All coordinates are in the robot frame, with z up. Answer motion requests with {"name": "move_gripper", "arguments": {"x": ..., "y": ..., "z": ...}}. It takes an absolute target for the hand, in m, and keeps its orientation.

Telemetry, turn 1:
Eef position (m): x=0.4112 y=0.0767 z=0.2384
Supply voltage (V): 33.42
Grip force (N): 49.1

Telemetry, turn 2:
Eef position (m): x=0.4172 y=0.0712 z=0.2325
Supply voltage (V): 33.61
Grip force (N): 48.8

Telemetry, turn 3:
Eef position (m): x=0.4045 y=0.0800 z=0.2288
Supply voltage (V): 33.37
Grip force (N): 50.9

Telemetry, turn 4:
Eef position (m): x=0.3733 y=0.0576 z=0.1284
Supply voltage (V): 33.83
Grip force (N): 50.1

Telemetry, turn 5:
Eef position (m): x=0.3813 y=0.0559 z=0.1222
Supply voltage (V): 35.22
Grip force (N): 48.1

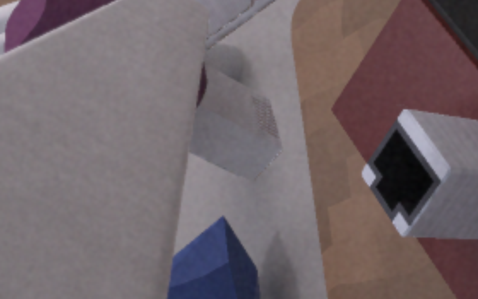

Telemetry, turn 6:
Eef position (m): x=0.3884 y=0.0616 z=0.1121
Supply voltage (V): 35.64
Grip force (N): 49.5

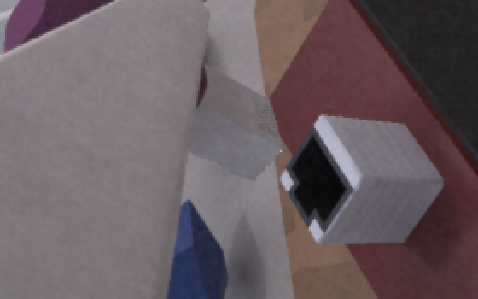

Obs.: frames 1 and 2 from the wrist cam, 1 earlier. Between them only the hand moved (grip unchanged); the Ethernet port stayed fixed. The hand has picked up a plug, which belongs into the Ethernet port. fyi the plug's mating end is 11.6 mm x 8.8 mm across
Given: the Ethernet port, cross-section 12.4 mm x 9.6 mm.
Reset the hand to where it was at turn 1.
{"name": "move_gripper", "arguments": {"x": 0.4112, "y": 0.0767, "z": 0.2384}}
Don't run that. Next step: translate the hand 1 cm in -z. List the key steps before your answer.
Now at x=0.3884 y=0.0616 z=0.1121
Move by x=0.0000 y=0.0000 z=-0.0100
x: 0.3884 + 0.0000 = 0.3884
y: 0.0616 + 0.0000 = 0.0616
z: 0.1121 - 0.0100 = 0.1021
=> {"name": "move_gripper", "arguments": {"x": 0.3884, "y": 0.0616, "z": 0.1021}}
